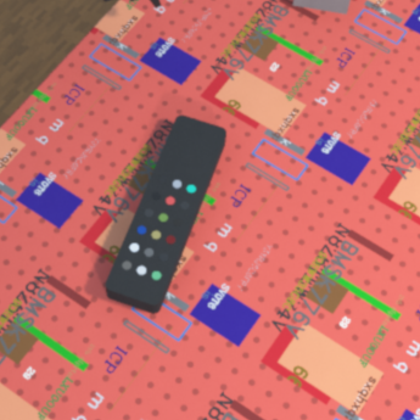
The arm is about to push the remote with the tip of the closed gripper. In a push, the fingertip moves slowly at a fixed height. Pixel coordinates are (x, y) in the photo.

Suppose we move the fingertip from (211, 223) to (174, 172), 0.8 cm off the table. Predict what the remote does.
It slides, and turns counterclockwise by about 25° (seen from above).

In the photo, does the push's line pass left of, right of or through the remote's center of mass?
Right of it

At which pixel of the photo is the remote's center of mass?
(168, 210)

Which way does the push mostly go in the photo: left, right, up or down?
up
